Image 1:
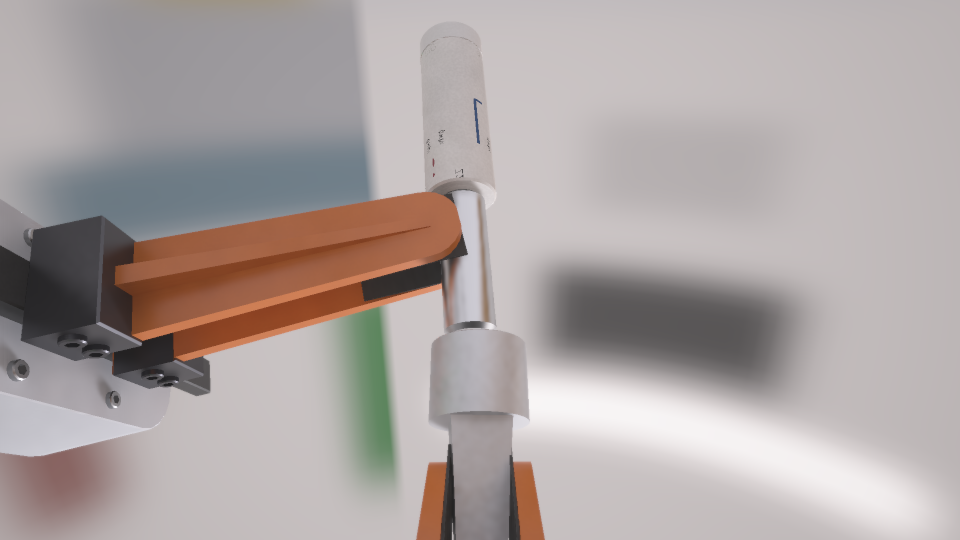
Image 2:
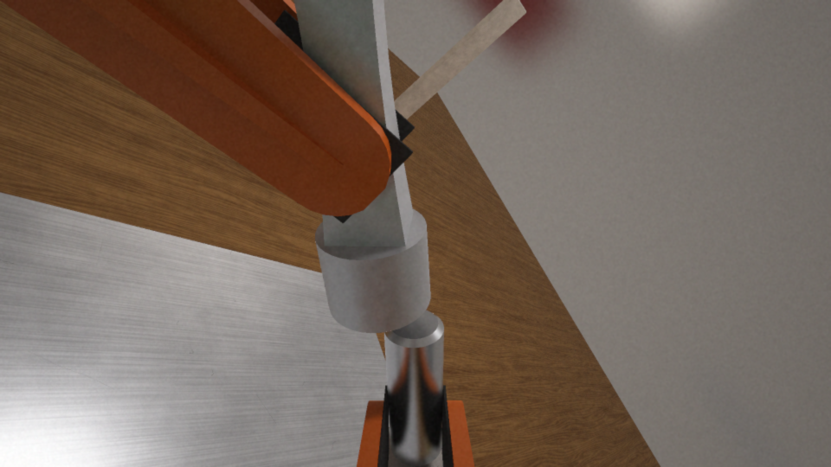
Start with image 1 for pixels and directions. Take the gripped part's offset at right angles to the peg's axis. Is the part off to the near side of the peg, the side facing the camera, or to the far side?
near
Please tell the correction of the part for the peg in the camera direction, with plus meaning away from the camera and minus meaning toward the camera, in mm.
+8 mm
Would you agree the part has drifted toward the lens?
Yes
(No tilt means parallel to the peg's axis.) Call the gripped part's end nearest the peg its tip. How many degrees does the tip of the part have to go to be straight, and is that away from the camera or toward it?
3°, toward the camera
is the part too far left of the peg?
no
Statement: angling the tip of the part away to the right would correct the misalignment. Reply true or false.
false
